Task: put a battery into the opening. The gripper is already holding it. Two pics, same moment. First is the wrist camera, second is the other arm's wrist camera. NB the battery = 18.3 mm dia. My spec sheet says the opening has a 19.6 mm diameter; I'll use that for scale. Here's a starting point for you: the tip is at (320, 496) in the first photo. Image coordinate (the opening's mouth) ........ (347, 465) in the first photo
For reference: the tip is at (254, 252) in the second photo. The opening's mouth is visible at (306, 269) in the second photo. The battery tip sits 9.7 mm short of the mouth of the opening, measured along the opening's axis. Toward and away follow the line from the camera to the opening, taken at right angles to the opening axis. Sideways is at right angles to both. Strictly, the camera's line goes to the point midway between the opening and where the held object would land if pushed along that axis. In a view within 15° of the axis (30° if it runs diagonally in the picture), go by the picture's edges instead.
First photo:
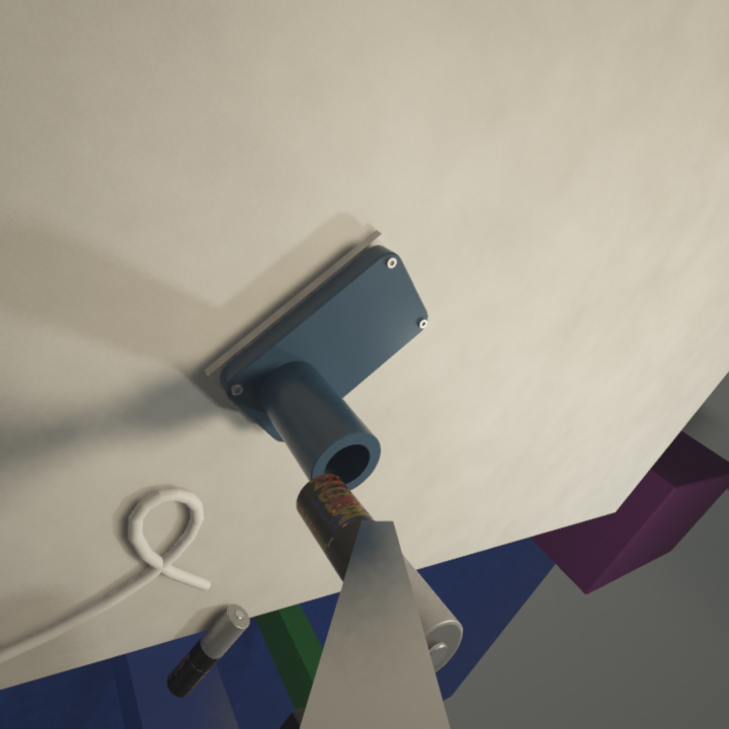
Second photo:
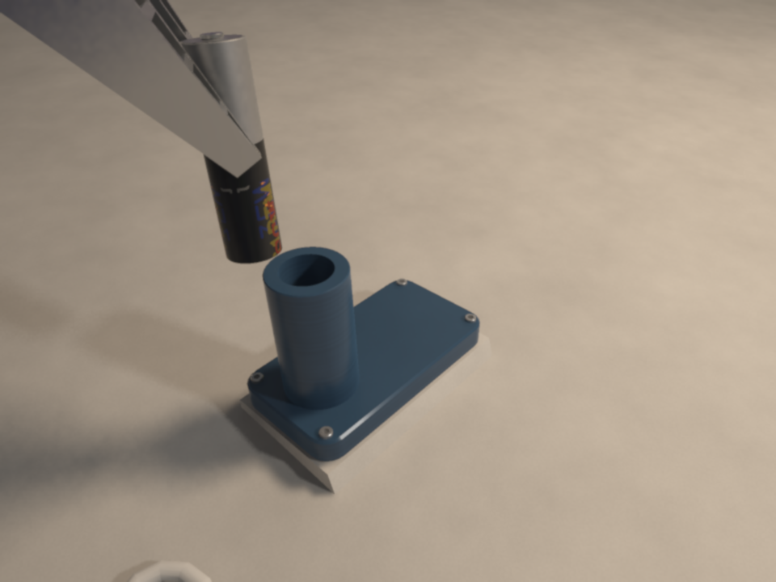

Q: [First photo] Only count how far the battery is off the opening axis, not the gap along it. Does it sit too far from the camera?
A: No.
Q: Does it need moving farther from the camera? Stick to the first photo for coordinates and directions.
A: Yes.
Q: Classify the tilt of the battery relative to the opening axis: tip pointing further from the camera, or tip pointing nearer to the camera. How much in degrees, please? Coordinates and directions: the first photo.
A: Further, 7.3°
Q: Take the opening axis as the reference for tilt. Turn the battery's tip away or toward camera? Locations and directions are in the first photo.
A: toward
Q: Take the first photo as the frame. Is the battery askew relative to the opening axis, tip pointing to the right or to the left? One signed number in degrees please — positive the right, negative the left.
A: -3.0
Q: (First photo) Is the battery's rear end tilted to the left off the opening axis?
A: No
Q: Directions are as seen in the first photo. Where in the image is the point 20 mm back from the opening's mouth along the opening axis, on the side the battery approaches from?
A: (374, 502)
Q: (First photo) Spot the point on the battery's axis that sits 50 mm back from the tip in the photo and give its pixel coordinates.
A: (399, 605)
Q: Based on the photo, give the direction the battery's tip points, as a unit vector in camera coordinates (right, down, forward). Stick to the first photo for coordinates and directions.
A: [-0.49, -0.37, 0.79]
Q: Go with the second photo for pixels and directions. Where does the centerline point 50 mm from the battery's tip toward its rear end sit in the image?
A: (223, 94)
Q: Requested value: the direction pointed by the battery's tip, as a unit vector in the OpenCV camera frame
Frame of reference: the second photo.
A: [0.07, 0.87, 0.49]
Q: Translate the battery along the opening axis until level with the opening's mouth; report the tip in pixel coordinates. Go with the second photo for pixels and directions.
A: (259, 276)
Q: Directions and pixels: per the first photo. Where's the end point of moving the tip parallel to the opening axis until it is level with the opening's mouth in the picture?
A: (308, 477)
